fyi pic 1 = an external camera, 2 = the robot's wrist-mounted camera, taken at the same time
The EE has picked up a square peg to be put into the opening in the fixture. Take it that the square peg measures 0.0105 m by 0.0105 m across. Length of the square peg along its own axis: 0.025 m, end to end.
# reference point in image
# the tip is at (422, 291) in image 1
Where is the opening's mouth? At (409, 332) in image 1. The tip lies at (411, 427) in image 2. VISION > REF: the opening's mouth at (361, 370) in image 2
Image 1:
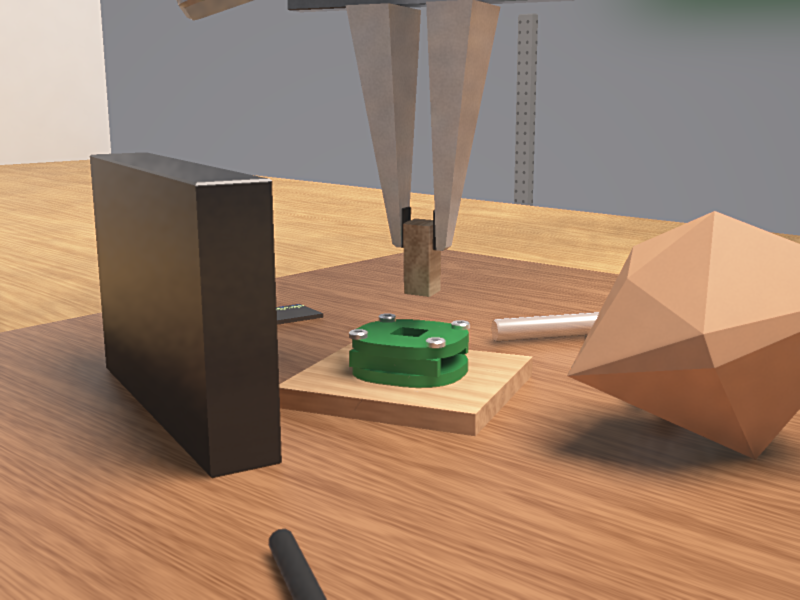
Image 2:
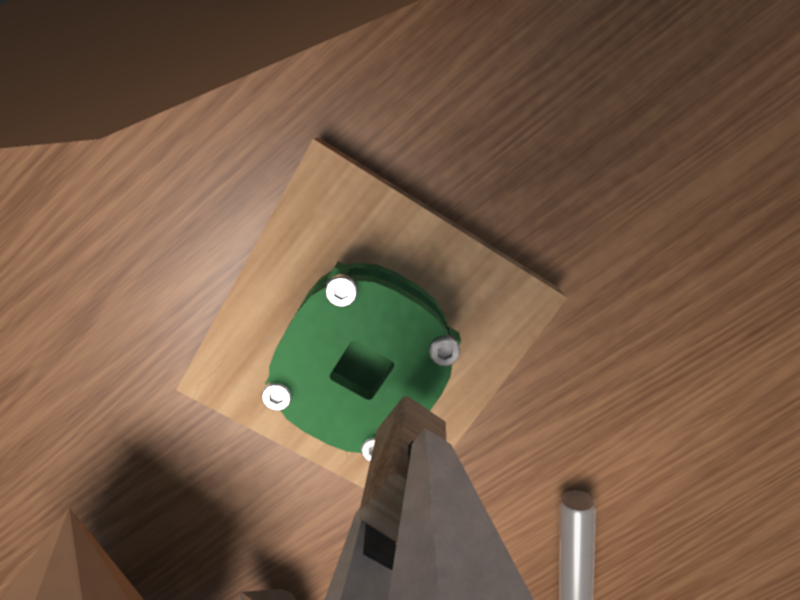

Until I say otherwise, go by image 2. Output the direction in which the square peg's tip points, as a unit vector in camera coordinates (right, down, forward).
[0.08, -0.31, 0.95]

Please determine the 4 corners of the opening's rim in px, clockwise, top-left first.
(352, 338), (396, 363), (370, 401), (327, 378)

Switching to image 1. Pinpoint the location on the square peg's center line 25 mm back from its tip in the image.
(422, 223)

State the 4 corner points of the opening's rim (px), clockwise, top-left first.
(388, 334), (401, 326), (429, 329), (418, 337)

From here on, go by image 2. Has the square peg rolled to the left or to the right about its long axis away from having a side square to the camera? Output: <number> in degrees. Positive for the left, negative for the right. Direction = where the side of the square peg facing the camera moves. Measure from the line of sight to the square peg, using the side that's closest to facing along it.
-30

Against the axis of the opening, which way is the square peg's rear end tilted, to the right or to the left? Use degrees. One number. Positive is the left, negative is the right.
4

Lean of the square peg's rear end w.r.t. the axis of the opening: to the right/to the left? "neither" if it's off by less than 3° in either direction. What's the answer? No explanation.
Left

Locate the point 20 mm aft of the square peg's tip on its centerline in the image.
(404, 490)

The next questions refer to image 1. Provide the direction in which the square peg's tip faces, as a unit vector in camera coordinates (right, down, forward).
[0.01, 0.96, 0.29]

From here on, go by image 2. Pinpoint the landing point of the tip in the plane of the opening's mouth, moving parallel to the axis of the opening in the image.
(410, 398)

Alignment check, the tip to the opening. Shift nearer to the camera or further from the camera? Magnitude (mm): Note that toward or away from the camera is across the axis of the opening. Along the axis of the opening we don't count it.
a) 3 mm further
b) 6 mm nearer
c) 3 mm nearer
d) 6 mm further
b

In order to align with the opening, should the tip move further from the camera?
No

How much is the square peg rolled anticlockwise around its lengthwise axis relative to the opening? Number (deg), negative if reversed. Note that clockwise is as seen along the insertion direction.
-3

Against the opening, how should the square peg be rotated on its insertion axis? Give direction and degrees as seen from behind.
Anticlockwise 3°

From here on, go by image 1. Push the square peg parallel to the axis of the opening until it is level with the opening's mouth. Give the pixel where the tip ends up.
(422, 323)

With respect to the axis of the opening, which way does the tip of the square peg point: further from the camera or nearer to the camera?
Further

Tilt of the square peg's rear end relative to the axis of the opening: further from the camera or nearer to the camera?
Nearer
